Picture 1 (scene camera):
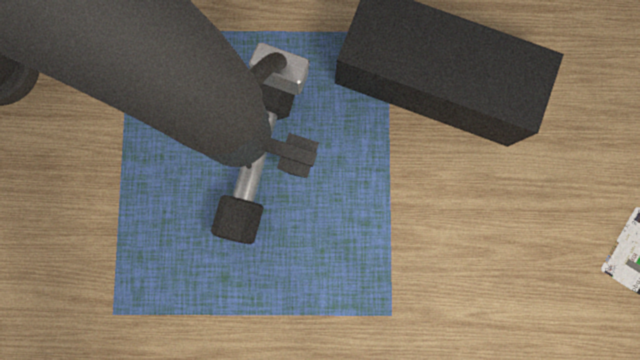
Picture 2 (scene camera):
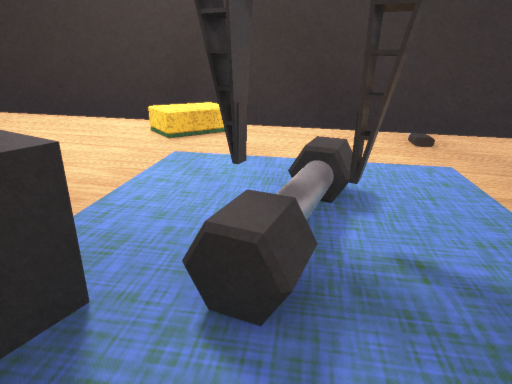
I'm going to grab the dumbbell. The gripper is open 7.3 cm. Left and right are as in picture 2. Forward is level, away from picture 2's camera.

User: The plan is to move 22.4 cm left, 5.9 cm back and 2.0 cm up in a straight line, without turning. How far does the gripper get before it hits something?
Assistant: About 15.9 cm
